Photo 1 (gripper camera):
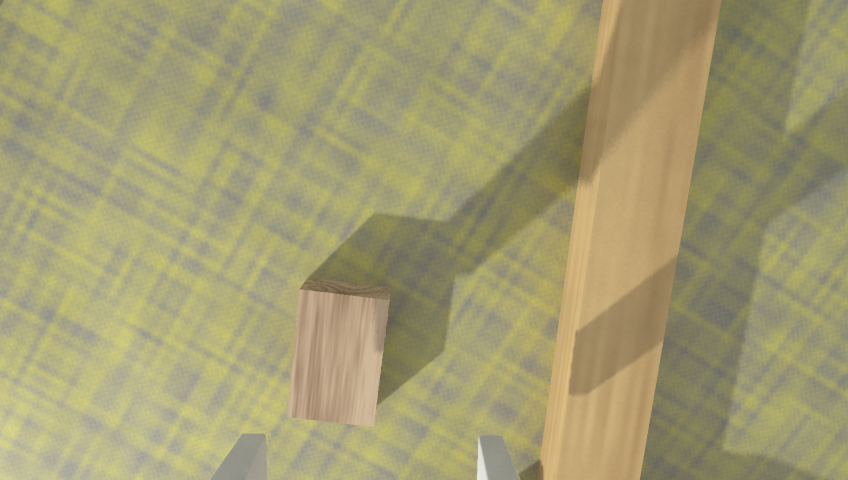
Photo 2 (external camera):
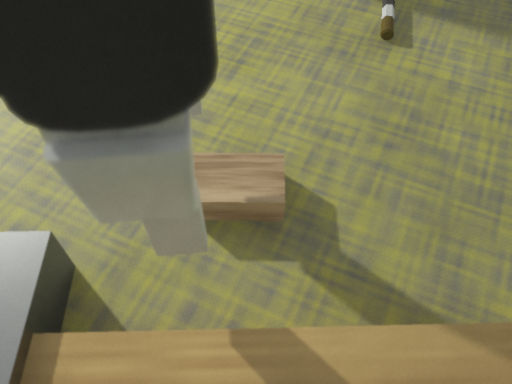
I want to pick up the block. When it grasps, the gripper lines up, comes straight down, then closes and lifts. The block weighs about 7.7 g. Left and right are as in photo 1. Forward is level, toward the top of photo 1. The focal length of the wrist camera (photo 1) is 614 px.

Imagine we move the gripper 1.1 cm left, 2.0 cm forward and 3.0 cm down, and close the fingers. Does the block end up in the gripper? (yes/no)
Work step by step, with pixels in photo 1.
Open fingertips: [249, 347] and [430, 349]
Their height above the table: 0.4 cm
Way in: clear.
The fingers overlap it by 0.9 cm from their tips.
Width at the pads: 2.6 cm
Once gripped, the pads press on it head-on.
Weight: about 7.7 g
Center of mass: [340, 351], 0.0 cm horizontally from the middle of where it's gripped
The pads can hold that.
Answer: yes

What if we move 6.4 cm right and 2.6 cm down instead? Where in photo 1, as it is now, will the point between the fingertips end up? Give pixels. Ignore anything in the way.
[592, 415]

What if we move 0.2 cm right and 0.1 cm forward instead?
[381, 460]
